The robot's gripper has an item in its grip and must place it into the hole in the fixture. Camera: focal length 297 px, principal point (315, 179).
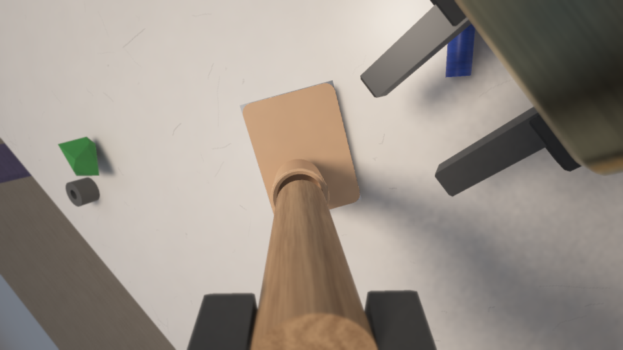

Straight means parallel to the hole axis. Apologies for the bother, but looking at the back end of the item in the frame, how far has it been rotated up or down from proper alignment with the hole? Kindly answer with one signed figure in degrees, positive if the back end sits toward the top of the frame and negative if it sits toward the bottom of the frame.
-3.0°
